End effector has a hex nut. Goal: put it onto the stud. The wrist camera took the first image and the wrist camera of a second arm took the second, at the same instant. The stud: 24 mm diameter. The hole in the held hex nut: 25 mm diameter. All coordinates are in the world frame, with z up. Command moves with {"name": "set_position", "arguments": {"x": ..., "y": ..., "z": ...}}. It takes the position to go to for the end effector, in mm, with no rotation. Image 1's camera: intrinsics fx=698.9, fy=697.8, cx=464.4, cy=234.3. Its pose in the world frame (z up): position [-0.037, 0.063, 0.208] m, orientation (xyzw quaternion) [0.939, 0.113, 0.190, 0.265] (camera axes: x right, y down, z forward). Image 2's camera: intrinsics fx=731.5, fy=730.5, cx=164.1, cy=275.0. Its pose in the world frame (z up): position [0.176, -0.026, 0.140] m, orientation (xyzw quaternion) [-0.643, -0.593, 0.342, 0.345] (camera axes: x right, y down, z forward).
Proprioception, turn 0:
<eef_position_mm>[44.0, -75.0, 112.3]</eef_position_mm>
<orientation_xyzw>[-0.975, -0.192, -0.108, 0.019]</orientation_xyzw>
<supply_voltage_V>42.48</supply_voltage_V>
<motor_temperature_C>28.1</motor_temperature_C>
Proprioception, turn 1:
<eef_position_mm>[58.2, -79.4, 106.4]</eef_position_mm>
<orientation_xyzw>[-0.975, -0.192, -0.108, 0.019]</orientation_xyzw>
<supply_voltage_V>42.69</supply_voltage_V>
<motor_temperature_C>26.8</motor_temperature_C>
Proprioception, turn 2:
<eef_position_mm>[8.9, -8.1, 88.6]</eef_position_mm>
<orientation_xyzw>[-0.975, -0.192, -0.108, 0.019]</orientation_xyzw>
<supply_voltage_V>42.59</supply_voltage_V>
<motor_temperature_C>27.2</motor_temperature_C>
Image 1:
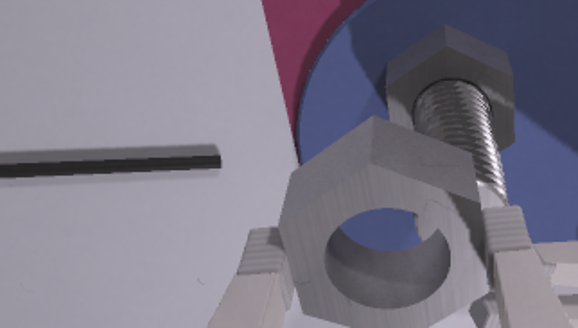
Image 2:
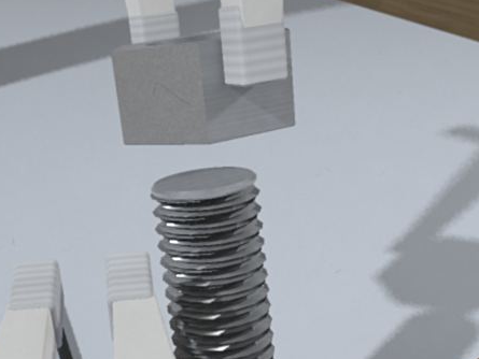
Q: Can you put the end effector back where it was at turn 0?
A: {"name": "set_position", "arguments": {"x": 44.0, "y": -75.0, "z": 112.3}}
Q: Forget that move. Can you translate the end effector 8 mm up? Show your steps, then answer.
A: Now at [8.9, -8.1, 88.6]
Move by [0.0, 0.0, 8.0]
x: 8.9 + 0.0 = 8.9
y: -8.1 + 0.0 = -8.1
z: 88.6 + 8.0 = 96.6
Final answer: {"name": "set_position", "arguments": {"x": 8.9, "y": -8.1, "z": 96.6}}
